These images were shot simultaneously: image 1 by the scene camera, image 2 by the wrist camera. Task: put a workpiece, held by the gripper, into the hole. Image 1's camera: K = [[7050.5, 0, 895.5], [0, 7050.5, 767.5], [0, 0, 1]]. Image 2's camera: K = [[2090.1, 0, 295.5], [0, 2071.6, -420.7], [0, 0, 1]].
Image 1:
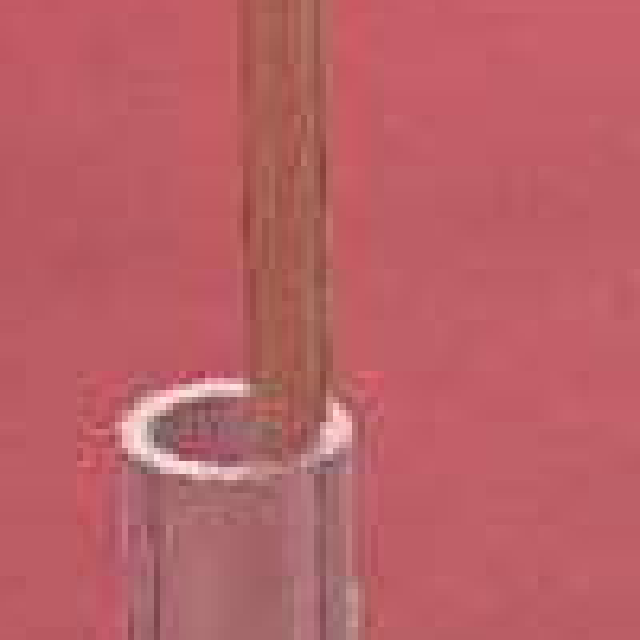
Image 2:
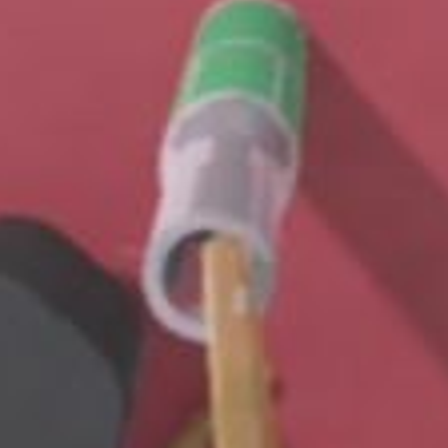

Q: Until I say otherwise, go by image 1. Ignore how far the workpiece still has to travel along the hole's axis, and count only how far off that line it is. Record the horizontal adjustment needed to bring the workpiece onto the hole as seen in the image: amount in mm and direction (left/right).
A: 3 mm left
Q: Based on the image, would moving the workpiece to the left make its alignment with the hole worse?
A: No
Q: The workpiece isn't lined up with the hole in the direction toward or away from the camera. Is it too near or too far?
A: Too near
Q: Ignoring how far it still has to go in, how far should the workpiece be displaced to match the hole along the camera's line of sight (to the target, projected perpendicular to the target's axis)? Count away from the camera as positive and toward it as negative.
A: +1 mm
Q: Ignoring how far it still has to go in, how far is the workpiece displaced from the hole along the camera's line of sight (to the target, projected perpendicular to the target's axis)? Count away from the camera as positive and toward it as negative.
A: -1 mm
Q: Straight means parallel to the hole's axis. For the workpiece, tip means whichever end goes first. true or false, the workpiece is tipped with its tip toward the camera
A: false
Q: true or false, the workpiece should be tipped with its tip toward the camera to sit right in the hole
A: true
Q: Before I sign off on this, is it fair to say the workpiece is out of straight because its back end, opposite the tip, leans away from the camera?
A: No
